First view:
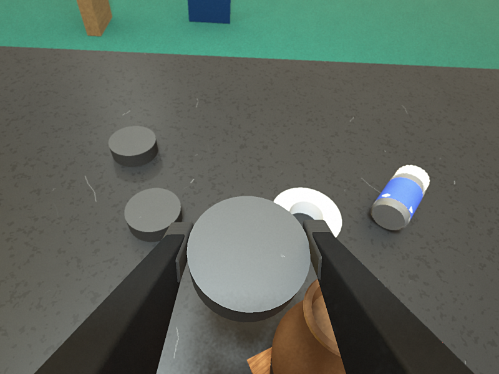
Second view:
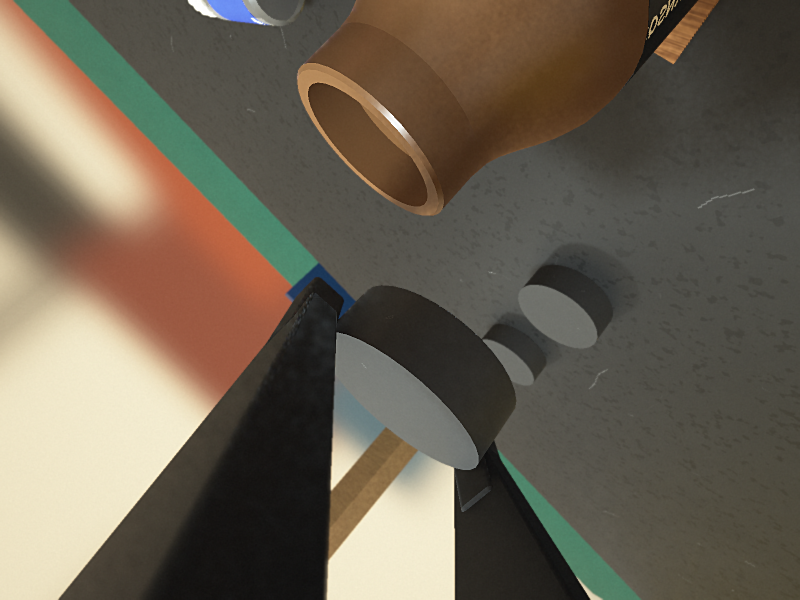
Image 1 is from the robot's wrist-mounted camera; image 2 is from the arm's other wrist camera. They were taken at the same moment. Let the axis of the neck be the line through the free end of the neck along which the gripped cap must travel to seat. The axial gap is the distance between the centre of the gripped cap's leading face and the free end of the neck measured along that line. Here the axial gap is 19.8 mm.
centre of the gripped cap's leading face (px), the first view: (246,263)
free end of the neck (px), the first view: (350,310)
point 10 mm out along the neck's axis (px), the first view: (356,296)
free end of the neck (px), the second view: (367,149)
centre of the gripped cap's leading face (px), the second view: (434,354)
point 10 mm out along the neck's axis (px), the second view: (333,186)
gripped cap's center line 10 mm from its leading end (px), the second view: (407,387)
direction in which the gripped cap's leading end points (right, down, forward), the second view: [0.61, -0.66, 0.43]
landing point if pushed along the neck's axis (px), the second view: (488,289)
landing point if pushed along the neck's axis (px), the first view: (247,292)
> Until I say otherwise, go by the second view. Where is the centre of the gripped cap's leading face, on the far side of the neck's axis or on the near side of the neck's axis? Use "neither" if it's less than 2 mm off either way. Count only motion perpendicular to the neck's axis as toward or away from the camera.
far side
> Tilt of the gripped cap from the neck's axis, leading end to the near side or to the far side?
far side
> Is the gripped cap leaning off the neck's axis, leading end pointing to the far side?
yes
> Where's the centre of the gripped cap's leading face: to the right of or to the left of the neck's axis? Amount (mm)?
39 mm right
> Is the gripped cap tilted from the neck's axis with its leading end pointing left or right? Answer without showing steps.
right
